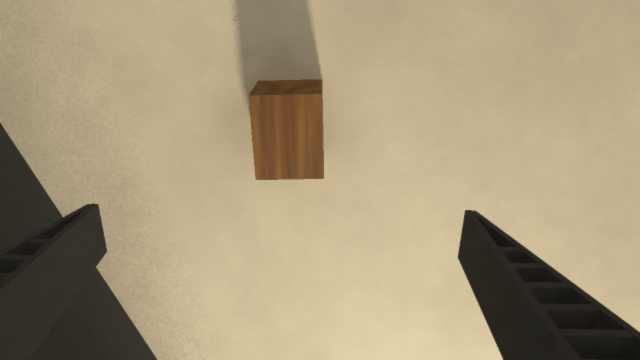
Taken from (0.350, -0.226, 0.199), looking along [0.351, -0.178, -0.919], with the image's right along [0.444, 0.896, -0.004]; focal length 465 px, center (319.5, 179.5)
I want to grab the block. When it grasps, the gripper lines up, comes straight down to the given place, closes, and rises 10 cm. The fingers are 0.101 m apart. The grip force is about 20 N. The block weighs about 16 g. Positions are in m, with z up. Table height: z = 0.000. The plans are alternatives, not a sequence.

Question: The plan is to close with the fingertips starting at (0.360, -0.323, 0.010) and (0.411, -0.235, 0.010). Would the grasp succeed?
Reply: Yes.

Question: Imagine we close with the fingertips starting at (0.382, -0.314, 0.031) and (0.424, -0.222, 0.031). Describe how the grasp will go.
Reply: The fingers miss it, and close on air.

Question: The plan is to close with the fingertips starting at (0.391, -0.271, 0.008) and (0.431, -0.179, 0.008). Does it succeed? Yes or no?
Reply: No
